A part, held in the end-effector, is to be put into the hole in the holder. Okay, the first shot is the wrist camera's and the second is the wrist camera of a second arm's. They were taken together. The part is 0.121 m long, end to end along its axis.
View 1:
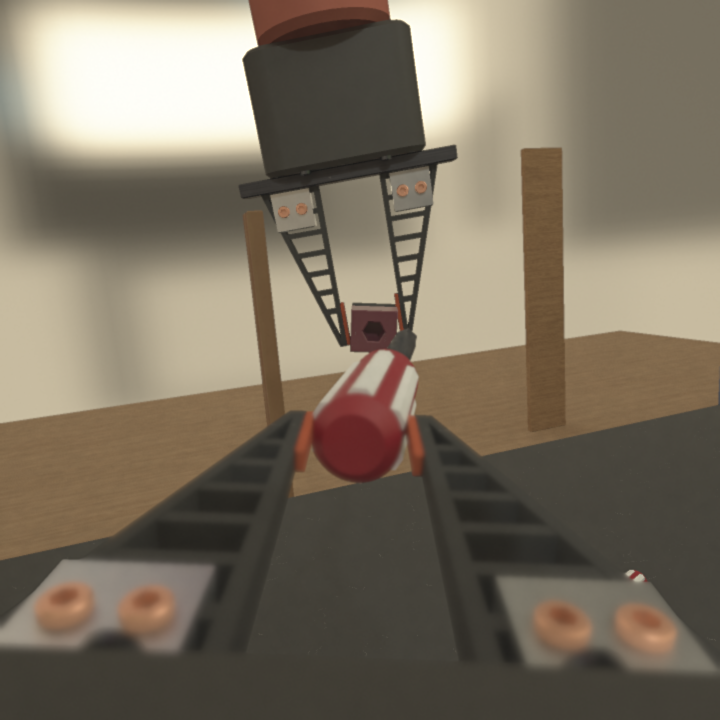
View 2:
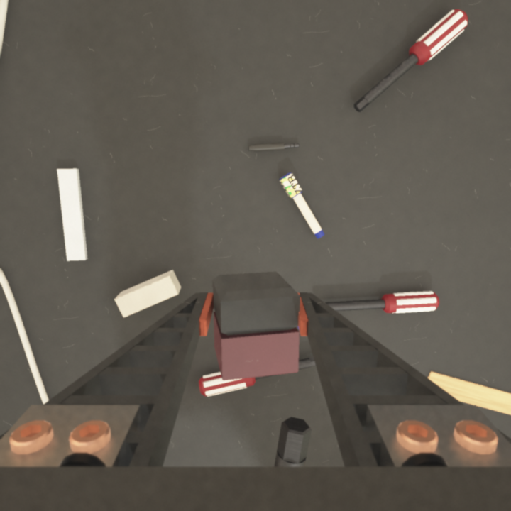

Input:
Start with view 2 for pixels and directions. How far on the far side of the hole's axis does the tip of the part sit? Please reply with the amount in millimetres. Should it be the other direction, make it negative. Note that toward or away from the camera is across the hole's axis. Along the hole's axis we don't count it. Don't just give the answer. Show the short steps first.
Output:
Tip at [296, 424], hole at [253, 360]
Gap along the axis ≈ 21.9 mm
Pushed straight in, it lands at [298, 358]
Its miss has a component of 2.4 px further from the camera
Scale that way ≈ 1.68 px/mm
Offset = 2.4 / 1.68 = 1.4 mm
Answer: 1.4

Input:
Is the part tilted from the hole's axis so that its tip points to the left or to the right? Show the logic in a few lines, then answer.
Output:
Tip at [296, 424]
10 mm back along its center line: [291, 453]
If it were straight, that would be at [296, 452]
The difference has a component of 4.5 px to the left
At about 3.25 px/mm, that's 4.5 / 3.25 = 1.4 mm
Its tail end leans asin(1.4 / 10) = 8° that way, so its tip points to the right
Answer: right

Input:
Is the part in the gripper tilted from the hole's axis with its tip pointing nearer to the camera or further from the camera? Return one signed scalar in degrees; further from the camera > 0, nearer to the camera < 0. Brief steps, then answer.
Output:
Tip at [296, 424]
10 mm back along its center line: [291, 453]
If it were straight, that would be at [296, 452]
The difference has a component of 1.7 px nearer to the camera
At about 2.32 px/mm, that's 1.7 / 2.32 = 0.7 mm
Its tail end leans asin(0.7 / 10) = 4° that way, so its tip points further from the camera
Answer: 4

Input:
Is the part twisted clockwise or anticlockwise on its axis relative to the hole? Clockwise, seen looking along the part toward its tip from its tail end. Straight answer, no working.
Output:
anticlockwise
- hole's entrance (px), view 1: [373, 332]
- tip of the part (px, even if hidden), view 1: [406, 339]
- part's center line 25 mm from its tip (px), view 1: [400, 350]
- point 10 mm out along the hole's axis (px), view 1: [374, 336]
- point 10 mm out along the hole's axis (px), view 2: [253, 390]
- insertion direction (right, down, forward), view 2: [0.00, -0.97, -0.24]
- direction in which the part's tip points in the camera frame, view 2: [0.14, -0.97, -0.18]
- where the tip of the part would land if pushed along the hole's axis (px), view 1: [403, 328]

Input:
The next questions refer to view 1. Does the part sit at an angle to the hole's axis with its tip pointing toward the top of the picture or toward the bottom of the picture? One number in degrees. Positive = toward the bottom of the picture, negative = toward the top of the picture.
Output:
2
